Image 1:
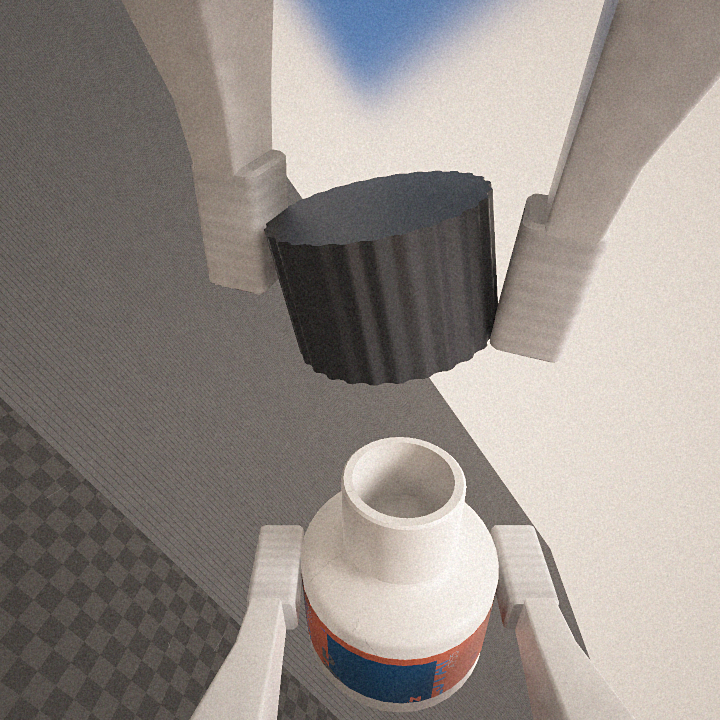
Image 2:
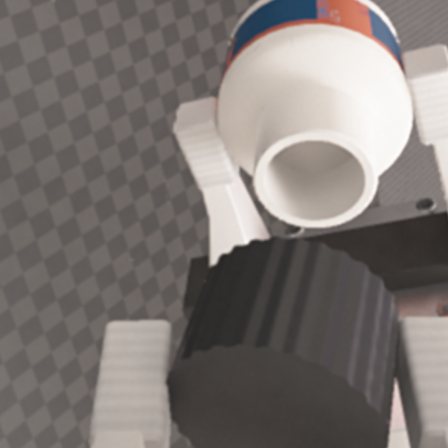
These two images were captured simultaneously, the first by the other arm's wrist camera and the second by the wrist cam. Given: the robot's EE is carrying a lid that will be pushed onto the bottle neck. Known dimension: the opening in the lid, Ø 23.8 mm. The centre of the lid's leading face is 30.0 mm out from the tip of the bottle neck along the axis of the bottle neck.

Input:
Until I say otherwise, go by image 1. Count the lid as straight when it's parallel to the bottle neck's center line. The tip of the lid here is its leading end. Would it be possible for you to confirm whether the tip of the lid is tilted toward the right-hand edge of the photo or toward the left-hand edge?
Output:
It is tilted toward the right-hand edge.

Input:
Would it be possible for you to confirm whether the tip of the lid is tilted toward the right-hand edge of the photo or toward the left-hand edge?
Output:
It is tilted toward the right-hand edge.

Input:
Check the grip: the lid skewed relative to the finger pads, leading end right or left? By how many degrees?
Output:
right, 16°

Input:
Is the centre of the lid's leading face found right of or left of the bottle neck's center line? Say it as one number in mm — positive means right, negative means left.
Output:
-2.3

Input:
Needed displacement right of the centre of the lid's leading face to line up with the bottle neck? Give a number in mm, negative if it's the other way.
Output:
2.3

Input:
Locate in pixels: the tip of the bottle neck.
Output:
(403, 477)

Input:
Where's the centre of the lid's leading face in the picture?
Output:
(396, 327)

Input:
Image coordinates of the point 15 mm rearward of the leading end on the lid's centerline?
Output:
(379, 226)

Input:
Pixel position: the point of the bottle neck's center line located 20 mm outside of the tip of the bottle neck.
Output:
(409, 385)

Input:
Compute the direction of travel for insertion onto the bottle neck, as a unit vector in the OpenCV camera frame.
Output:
[0.00, 0.84, 0.55]

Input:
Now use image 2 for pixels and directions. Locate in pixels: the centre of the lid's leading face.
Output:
(299, 310)

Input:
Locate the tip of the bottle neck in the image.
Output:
(314, 181)

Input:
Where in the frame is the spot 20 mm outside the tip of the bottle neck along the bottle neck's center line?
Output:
(315, 261)

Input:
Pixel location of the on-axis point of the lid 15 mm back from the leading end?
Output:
(277, 401)

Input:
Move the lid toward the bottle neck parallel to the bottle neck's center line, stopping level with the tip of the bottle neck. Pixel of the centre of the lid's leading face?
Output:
(301, 181)

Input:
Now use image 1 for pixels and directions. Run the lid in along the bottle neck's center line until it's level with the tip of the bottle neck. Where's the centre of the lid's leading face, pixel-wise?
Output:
(390, 474)

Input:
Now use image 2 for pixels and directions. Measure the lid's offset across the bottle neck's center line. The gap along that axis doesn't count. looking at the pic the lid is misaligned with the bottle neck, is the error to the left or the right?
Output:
to the left

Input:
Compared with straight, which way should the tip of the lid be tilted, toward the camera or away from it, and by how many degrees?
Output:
Away from the camera, 2°

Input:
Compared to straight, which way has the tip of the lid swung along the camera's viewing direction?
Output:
Toward the camera
